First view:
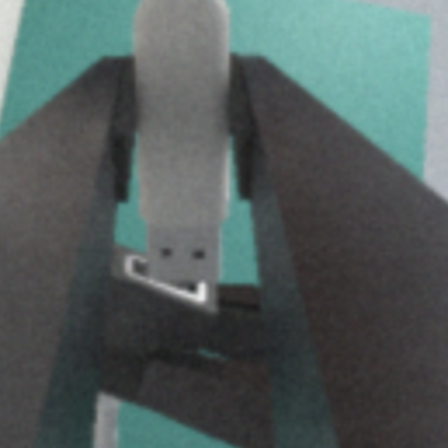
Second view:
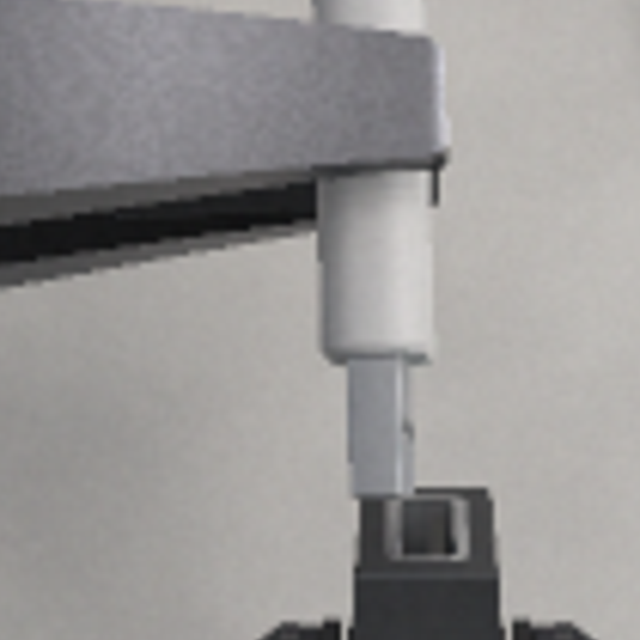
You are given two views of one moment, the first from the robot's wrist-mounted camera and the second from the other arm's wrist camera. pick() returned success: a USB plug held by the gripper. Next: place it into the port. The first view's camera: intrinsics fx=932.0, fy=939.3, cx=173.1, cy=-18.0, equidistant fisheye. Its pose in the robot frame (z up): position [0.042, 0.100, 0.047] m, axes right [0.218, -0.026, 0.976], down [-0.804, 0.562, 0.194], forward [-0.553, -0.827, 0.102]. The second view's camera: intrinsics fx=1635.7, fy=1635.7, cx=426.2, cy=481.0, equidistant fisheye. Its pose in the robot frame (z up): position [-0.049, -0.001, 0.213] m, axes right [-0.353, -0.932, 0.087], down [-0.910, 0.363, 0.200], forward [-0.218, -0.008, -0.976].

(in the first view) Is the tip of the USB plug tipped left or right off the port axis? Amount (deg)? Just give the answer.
21.8° right
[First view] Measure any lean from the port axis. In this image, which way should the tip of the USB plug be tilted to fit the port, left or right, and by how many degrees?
Left, 21.8 degrees
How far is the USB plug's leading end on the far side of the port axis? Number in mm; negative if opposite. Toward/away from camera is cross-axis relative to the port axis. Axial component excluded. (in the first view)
-3
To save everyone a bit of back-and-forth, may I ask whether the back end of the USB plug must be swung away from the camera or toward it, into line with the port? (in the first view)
Away
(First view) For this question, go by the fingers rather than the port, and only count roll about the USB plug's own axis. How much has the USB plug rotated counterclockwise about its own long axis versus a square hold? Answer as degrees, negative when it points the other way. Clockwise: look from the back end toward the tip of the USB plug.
-6.1
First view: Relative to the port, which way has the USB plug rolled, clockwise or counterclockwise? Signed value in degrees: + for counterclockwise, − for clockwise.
-4.2
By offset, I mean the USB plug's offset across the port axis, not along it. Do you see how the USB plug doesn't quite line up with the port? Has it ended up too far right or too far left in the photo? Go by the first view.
It's ended up too far right.
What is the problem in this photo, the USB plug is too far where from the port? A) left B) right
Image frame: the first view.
B
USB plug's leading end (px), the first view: [184, 275]
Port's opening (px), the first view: [165, 277]
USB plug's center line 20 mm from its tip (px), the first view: [183, 169]
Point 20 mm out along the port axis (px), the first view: [210, 181]
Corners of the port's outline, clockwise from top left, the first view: [132, 258], [199, 282], [199, 297], [130, 272]
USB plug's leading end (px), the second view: [384, 497]
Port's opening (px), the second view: [426, 528]
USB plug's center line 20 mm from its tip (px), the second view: [376, 269]
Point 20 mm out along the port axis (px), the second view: [426, 310]
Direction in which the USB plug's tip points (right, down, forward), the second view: [0.03, 1.00, -0.02]
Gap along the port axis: 4 mm
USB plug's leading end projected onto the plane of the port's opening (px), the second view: [384, 537]
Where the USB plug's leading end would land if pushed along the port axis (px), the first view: [175, 292]
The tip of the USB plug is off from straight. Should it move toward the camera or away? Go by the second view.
away
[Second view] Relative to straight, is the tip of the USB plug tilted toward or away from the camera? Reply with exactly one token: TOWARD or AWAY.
TOWARD
